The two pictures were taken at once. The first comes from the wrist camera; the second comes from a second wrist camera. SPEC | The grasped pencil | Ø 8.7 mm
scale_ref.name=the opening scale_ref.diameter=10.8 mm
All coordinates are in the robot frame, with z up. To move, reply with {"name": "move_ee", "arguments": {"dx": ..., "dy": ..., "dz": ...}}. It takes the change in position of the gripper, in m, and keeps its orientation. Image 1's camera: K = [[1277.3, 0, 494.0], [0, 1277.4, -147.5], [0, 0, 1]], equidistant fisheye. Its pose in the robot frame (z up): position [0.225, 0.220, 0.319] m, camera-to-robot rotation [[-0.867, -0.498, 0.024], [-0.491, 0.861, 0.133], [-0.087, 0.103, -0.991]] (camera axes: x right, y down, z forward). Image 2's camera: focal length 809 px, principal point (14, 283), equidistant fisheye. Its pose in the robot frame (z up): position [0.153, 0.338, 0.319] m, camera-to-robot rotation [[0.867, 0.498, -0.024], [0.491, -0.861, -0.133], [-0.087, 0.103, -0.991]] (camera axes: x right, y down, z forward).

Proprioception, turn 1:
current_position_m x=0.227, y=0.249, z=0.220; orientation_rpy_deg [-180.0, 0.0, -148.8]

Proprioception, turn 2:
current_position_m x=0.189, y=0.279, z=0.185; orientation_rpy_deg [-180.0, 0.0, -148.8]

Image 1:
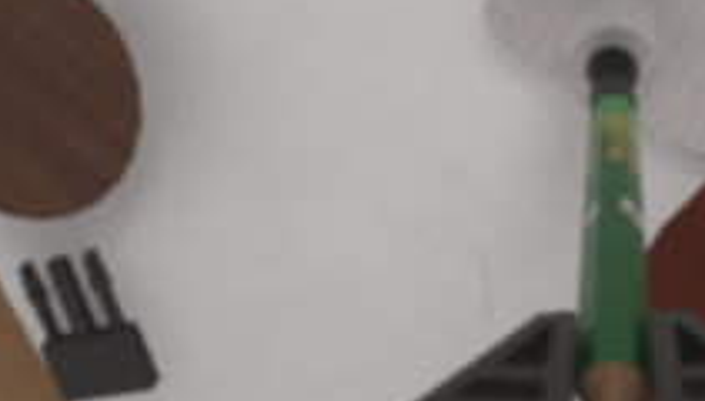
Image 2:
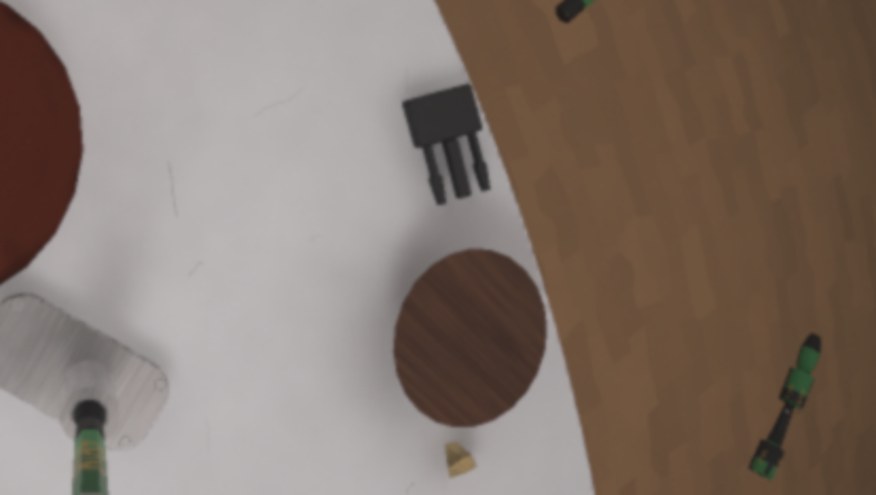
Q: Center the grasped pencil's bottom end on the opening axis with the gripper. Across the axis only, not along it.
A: {"name": "move_ee", "arguments": {"dx": 0.000, "dy": 0.000, "dz": 0.000}}

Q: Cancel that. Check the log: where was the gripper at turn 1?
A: x=0.227, y=0.249, z=0.220
